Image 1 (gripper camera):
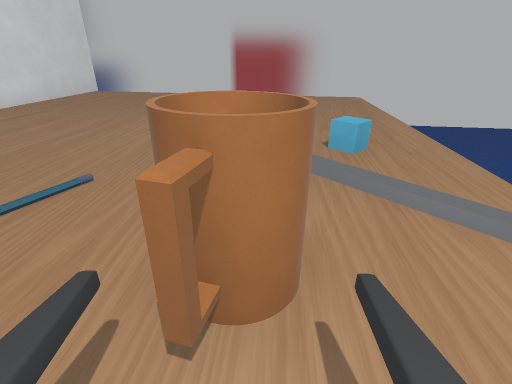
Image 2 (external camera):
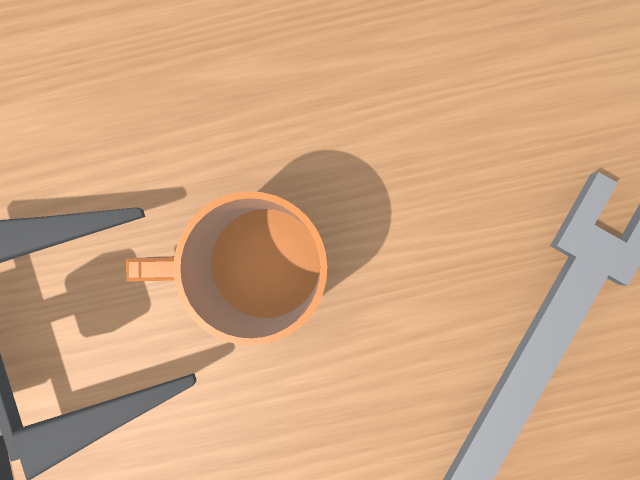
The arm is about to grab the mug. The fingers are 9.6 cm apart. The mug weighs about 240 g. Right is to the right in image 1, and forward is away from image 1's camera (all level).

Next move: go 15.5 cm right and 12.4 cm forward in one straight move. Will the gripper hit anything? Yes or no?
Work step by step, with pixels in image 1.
Path of the gripper's tip: (227, 279) to (444, 166)
Height above the table: 4.6 cm to 4.6 cm
After 3.0 cm, a finger hits the mug at (154, 282).
Answer: Yes
